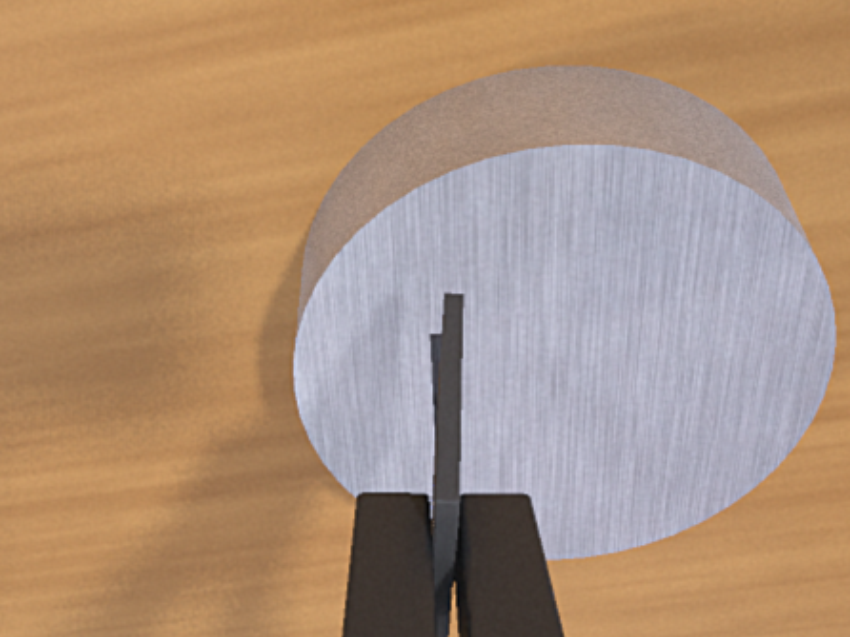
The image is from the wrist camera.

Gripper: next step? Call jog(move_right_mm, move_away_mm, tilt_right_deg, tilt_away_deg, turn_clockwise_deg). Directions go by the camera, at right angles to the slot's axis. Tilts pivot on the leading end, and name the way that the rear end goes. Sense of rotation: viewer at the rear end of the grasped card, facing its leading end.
jog(-0.5, 19.4, 3, 2, -5)
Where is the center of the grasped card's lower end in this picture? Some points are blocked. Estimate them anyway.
(448, 381)
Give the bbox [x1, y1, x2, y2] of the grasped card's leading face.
[433, 291, 463, 462]
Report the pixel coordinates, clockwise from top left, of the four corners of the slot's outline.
(429, 334), (455, 332), (459, 476), (436, 476)
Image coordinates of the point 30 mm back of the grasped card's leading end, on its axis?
(441, 581)
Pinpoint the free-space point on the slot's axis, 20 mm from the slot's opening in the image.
(451, 519)
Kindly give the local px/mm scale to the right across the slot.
7.6
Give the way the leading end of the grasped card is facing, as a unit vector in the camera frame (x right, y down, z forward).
[0.08, -0.60, 0.80]
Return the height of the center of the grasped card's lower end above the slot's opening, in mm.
17.4 mm
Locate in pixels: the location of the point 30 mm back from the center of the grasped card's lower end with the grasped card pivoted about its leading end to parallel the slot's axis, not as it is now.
(459, 589)
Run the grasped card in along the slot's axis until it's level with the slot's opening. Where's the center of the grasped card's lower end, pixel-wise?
(442, 289)
